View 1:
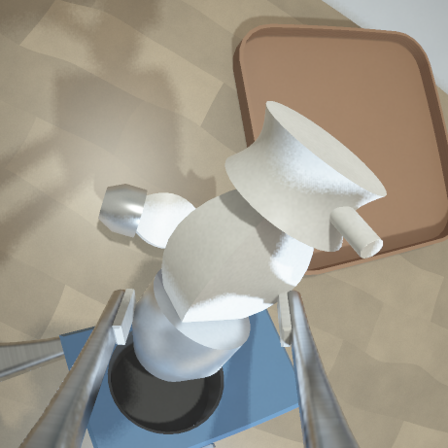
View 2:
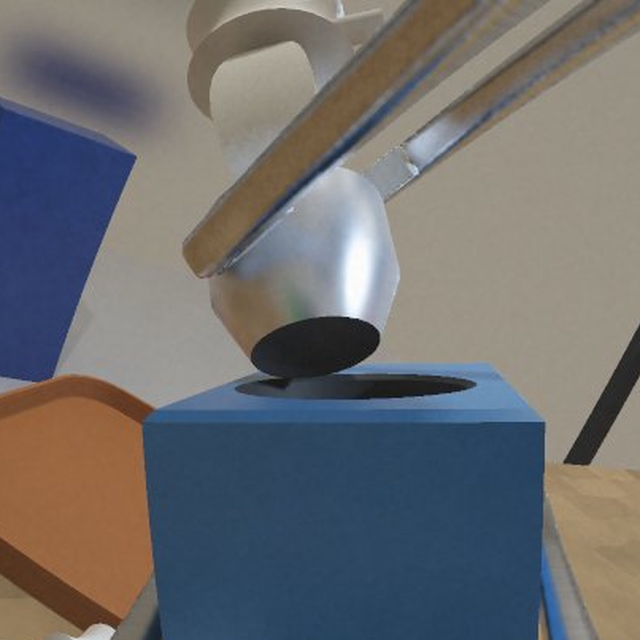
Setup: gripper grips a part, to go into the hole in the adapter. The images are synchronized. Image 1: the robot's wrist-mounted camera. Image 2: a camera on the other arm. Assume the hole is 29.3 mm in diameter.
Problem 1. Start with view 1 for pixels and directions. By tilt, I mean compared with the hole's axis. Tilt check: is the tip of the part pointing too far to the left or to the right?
left
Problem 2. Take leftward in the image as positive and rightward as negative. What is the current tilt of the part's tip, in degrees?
19°
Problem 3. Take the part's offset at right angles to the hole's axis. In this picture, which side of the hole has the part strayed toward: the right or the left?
It has strayed toward the left.
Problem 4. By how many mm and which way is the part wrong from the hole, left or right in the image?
1 mm left
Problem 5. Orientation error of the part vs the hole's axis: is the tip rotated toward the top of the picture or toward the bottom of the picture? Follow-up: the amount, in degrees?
down, 23°
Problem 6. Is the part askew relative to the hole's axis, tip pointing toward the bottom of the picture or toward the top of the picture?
down
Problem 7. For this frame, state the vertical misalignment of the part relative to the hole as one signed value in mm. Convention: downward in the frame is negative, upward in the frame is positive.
+5 mm
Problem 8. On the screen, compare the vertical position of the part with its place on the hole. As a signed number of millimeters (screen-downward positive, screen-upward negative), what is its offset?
-5 mm
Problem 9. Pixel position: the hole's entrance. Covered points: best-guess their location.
(166, 376)
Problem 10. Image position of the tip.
(164, 353)
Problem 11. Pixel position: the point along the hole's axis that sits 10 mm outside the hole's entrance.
(171, 367)
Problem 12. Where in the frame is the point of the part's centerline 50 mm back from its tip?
(280, 207)
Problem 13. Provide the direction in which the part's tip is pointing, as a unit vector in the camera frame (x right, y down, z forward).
[-0.56, 0.73, 0.39]
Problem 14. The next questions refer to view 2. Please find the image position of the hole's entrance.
(355, 384)
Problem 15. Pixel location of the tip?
(316, 349)
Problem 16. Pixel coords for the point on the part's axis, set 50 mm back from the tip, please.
(273, 82)
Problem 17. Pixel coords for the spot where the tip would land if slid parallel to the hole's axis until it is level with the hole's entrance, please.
(316, 384)
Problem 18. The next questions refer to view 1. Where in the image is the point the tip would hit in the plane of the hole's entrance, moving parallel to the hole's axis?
(162, 358)
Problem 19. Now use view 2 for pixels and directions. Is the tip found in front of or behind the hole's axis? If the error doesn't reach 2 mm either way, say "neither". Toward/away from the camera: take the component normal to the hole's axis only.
neither
